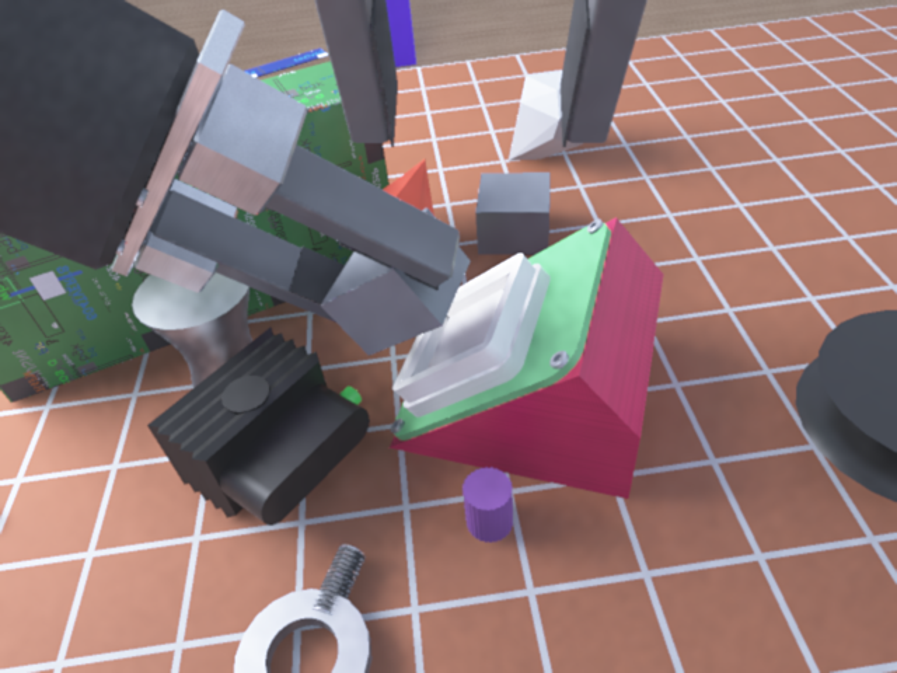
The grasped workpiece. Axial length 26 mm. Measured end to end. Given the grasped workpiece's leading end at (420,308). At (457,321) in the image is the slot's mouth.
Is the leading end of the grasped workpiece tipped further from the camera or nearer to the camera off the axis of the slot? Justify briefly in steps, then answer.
If it were straight, the grasped workpiece would be seen about 72° from end-on
It's seen about 68° from end-on
Its back end leans 72 - 68 = 4° nearer to the camera, so its leading end points further from the camera
=> Further
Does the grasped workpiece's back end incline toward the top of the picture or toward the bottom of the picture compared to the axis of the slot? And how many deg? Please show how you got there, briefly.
Leading end at (420,308)
20 mm back along its center line: (385,268)
If it were straight, that would be at (380,271)
The difference has a component of 4.8 px toward the top of the picture
At about 2.86 px/mm, that's 4.8 / 2.86 = 1.7 mm
Its back end leans asin(1.7 / 20) = 5° that way, so its leading end points toward the bottom of the picture
=> Up, 5°
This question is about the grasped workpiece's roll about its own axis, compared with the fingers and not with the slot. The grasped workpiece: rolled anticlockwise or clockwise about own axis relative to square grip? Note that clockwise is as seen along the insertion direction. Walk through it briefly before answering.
Across its leading end, its midline runs from (385,323) to (457,292)
Square in the fingers, that would run from (389,317) to (454,299)
So it's rolled about 12° anticlockwise
=> Anticlockwise
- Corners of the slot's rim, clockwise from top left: (438,306), (509,267), (480,340), (405,376)
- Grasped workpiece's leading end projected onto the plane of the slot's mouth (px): (449,336)
